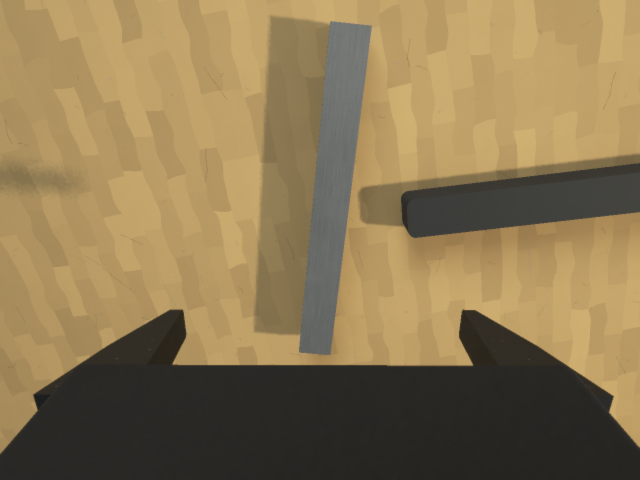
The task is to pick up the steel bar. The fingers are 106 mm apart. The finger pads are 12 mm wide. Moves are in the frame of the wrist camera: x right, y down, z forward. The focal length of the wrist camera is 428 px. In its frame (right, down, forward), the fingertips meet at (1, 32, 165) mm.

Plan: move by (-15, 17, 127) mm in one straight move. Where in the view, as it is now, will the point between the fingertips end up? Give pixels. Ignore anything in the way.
(299, 311)

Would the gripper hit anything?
No.

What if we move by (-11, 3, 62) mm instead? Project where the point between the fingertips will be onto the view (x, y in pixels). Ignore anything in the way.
(300, 306)

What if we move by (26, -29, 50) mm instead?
(373, 244)

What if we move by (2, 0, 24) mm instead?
(327, 312)

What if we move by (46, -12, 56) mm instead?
(410, 277)

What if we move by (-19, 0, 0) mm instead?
(271, 322)

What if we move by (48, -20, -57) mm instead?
(513, 287)

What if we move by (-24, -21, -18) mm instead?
(253, 271)

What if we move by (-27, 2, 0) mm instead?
(253, 328)
